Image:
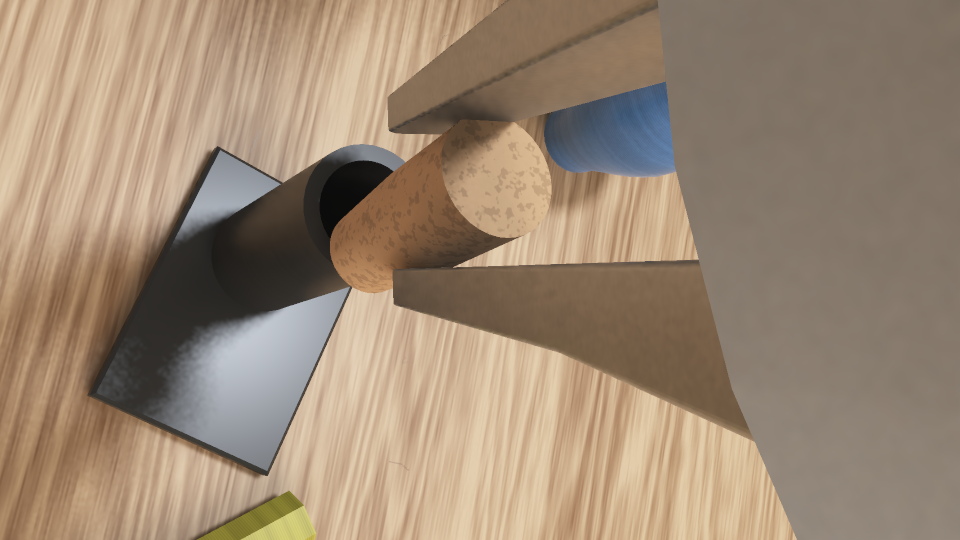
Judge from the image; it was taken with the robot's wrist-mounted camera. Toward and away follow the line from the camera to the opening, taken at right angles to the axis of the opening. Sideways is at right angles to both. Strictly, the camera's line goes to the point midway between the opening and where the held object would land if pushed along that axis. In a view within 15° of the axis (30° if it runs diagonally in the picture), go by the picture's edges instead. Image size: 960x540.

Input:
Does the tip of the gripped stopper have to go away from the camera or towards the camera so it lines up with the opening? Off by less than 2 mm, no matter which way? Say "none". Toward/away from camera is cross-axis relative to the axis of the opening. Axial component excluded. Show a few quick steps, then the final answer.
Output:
Tip at (368,252), opening at (367,210)
Gap along the axis ≈ 4.0 mm
Pushed straight in, it lands at (359,255)
Its miss has a component of 25.9 px towards the camera
Scale that way ≈ 5.67 px/mm
Offset = 25.9 / 5.67 = 4.6 mm
Final answer: Away
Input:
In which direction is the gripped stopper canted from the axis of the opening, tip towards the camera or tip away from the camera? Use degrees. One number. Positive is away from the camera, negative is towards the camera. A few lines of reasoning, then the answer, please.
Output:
If it were straight, the gripped stopper would be seen about 24° from end-on
It's seen about 32° from end-on
Its tail end leans 32 - 24 = 8° away from the camera, so its tip points towards the camera
Final answer: -8
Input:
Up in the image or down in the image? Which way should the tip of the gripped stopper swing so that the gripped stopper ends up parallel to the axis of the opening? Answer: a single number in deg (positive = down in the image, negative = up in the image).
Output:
-5
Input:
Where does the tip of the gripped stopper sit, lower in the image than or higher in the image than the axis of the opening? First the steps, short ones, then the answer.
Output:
Tip at (368,252), opening at (367,210)
Gap along the axis ≈ 4.0 mm
Pushed straight in, it lands at (359,255)
Its miss has a component of 38.5 px down in the image
Scale that way ≈ 6.19 px/mm
Offset = 38.5 / 6.19 = 6.2 mm
Final answer: Lower
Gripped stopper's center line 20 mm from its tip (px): (431,214)
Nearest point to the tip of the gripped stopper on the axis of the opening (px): (377,205)
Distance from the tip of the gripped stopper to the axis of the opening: 7.7 mm
